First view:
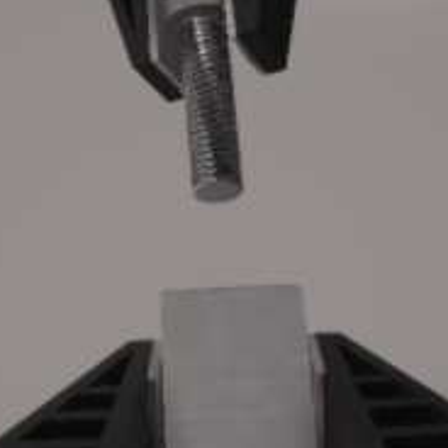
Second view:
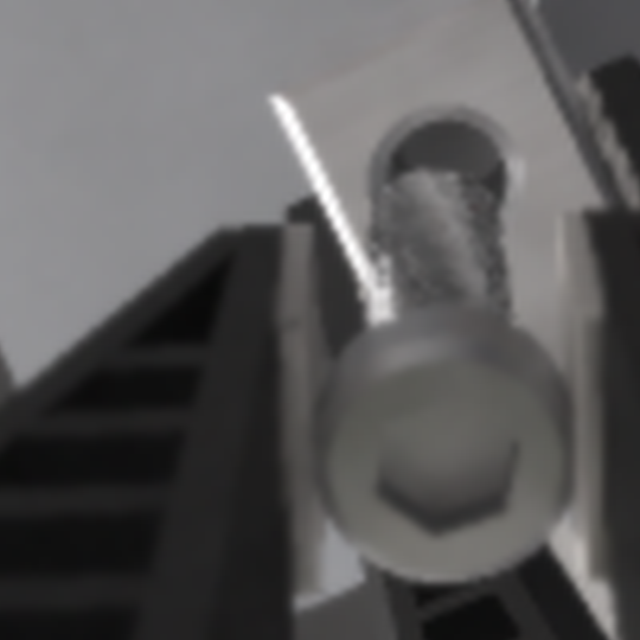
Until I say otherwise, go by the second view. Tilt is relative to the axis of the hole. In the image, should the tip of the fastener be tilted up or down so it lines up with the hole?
down

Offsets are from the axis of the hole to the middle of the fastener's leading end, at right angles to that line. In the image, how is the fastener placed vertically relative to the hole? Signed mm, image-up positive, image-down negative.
+2 mm

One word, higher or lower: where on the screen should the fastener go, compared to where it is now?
lower

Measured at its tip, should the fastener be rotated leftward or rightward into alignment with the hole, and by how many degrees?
Rightward, 2°

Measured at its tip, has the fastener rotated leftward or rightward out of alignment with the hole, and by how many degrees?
Leftward, 2°

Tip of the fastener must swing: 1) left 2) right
2
